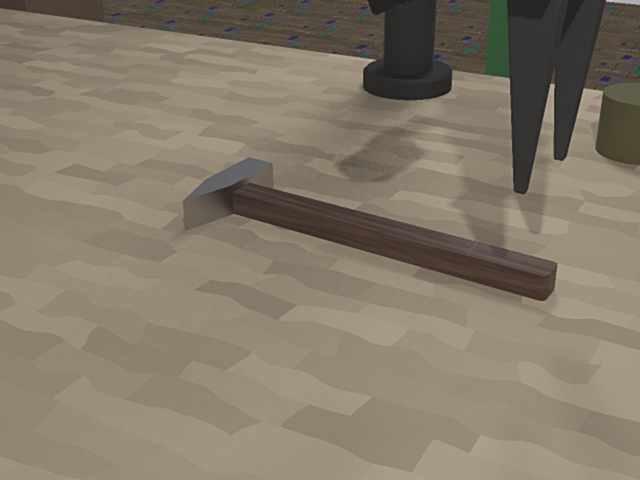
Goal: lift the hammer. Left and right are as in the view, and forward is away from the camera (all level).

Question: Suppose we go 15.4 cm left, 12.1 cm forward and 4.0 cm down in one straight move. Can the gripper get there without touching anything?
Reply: Yes.
